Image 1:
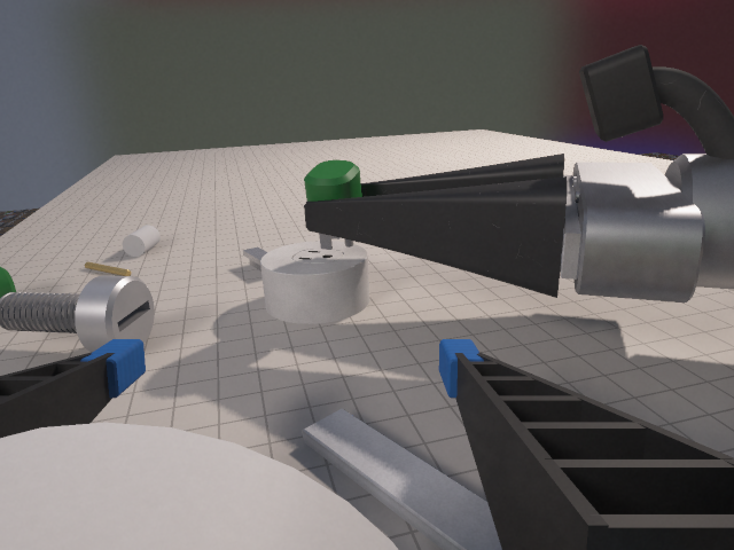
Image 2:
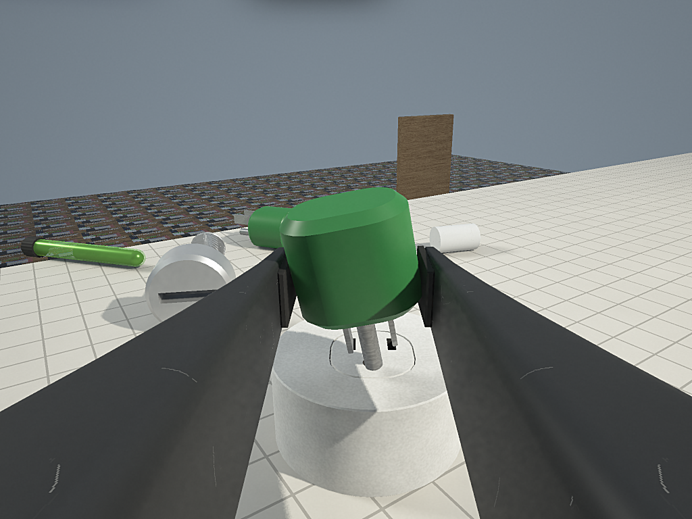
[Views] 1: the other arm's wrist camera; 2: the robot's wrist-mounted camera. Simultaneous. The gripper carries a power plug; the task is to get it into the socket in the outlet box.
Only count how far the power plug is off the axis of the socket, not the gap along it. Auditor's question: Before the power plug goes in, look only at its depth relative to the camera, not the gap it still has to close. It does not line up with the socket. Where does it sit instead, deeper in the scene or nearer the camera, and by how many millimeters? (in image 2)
Nearer the camera, 13.6 mm
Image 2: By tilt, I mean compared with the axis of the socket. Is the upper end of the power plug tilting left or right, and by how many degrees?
Left, 10.8 degrees
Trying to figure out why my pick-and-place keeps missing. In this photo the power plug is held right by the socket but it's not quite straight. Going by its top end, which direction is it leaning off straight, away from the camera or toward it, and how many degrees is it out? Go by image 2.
Toward the camera, 2.6°
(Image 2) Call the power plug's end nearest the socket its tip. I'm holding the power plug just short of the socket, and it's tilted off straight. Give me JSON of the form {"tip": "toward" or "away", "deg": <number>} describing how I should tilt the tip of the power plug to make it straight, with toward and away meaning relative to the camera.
{"tip": "toward", "deg": 2.6}
